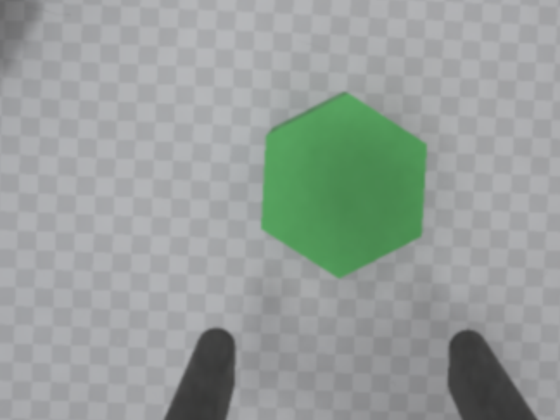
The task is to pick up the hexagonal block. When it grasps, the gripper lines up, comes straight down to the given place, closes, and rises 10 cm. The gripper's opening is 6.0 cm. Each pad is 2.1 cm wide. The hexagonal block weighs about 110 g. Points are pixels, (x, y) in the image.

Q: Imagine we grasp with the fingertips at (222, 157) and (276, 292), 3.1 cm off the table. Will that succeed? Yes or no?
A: No
